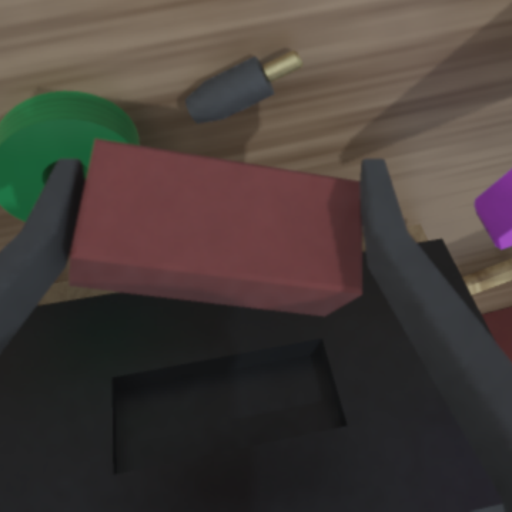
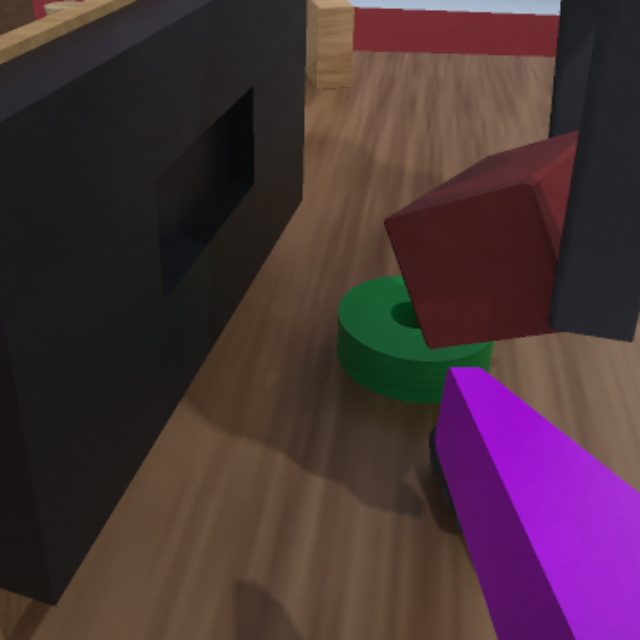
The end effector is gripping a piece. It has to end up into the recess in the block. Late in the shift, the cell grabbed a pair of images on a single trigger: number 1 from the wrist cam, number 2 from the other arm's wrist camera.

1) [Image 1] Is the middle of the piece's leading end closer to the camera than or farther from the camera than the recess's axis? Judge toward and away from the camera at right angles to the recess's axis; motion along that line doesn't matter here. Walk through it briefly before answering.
Image 1: leading end at [207, 248], recess at [226, 400]
Image 2: leading end at [458, 240], recess at [213, 182]
Let g be the gap along the axis, d the offset away from image 1's camera, and s the offset to the right in image 1
s ≈ -1.4 mm
In image 1 it looks 32.0 mm out along the axis: 0.5 g + 0.86 d + 0.01 s = 32.0
In image 2 it looks 50.0 mm out along the axis: 0.95 g + 0.12 d - 0.3 s = 50.0
Solving: g = 51.3 mm, d = 7.4 mm
So: farther
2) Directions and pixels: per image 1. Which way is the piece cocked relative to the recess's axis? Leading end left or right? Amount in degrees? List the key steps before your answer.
Leading end at [207, 248]
20 mm back along its center line: [223, 223]
If it were straight, that would be at [201, 185]
The difference has a component of 19.1 px right
At about 4.85 px/mm, that's 19.1 / 4.85 = 3.9 mm
Its back end leans asin(3.9 / 20) = 11° that way, so its leading end points left
So: 11° left
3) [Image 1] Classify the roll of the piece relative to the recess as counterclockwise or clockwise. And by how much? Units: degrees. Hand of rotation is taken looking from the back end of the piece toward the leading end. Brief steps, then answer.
Across its leading end, its midline runs from [84, 232] to [321, 264]
Matched to the recess, that would run from [82, 258] to [319, 240]
So it's rolled about 12° clockwise
So: 12° clockwise
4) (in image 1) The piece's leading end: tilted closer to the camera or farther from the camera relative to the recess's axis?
farther
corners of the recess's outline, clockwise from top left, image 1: [111, 377], [322, 338], [347, 425], [113, 474]
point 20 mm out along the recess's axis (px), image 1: [222, 356]
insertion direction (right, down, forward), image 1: [0.00, 0.82, 0.58]
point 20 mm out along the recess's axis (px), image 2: [303, 192]
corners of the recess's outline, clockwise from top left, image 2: [154, 179], [253, 85], [254, 183], [163, 302]
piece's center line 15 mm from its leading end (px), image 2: [534, 223]
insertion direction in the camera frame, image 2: [-0.93, -0.13, 0.34]
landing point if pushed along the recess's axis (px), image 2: [215, 208]
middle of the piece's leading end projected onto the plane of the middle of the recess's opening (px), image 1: [218, 377]
